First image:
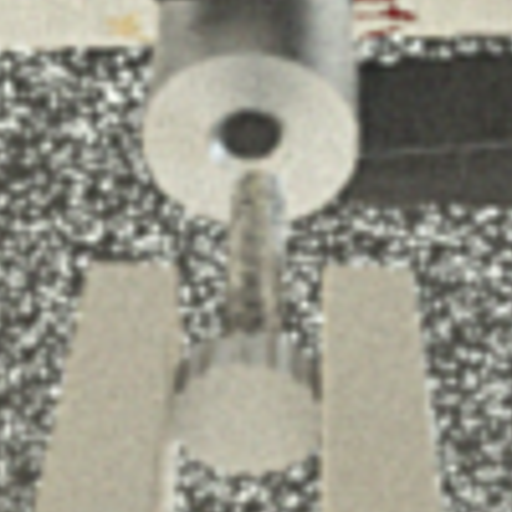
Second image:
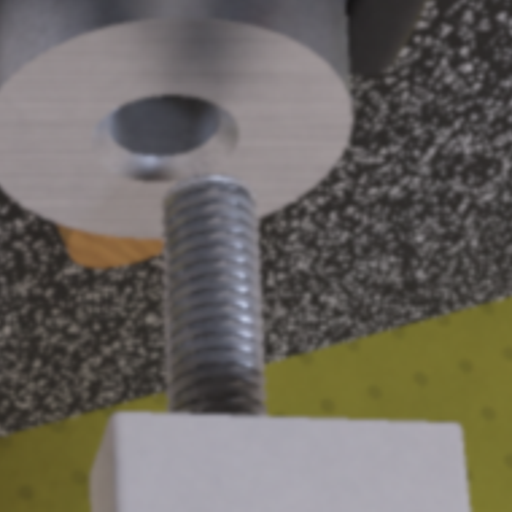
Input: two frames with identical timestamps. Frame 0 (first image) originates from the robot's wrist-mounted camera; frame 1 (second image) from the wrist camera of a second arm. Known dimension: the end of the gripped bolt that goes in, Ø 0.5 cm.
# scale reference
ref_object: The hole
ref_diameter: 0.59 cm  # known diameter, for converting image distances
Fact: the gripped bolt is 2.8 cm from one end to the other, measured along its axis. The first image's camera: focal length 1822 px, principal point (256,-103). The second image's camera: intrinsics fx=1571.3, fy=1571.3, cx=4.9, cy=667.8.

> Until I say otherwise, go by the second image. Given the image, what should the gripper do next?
Shift the gripped bolt 2.2 mm to the left and 0.5 mm away from the viewer. Then push it straight in.
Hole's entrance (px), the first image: (249,142)
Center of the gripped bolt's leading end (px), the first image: (258,188)
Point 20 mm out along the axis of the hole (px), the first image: (240,295)
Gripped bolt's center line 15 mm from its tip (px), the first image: (252,305)
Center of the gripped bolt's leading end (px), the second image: (208,198)
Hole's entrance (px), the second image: (164,140)
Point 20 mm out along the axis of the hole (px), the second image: (175,492)
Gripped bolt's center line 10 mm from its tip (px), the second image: (215,374)
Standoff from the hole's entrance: 4.0 mm
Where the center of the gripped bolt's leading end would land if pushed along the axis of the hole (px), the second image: (206,131)
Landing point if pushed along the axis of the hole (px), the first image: (260,160)
